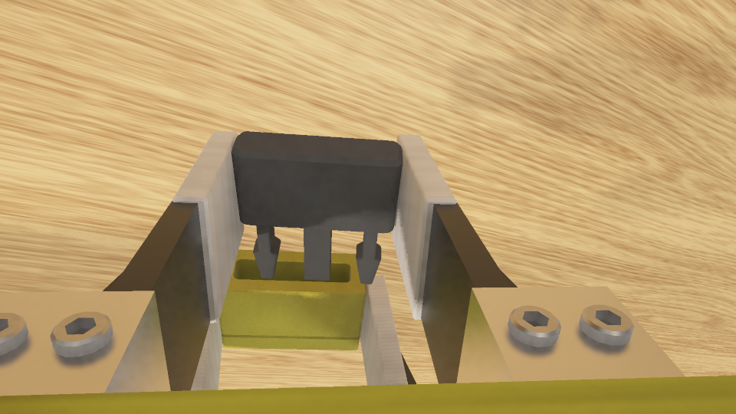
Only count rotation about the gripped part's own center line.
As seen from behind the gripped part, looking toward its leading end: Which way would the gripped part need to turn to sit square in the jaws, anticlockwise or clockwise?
anticlockwise
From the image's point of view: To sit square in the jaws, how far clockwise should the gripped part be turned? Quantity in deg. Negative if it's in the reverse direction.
-5
